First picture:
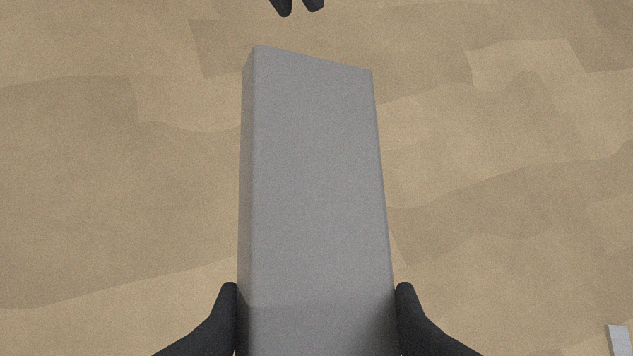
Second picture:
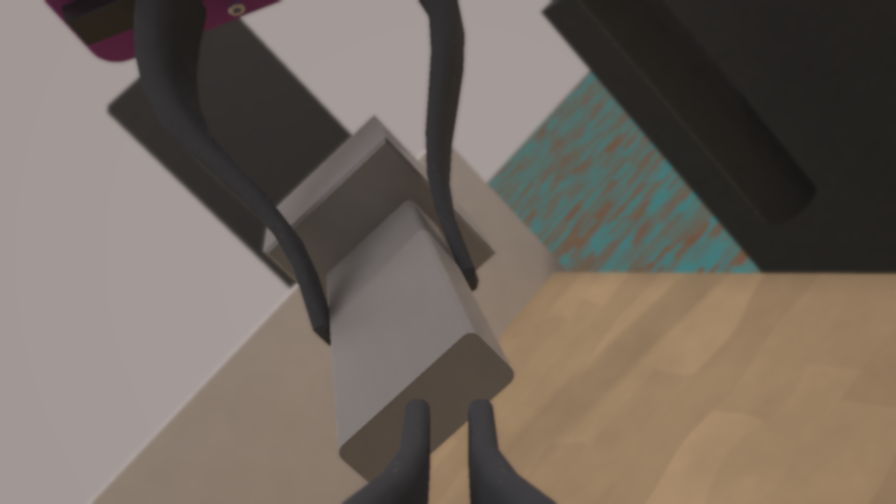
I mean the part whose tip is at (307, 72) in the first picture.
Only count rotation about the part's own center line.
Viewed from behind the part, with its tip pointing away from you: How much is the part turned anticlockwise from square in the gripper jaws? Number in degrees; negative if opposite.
-22
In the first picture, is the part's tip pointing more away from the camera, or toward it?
Away
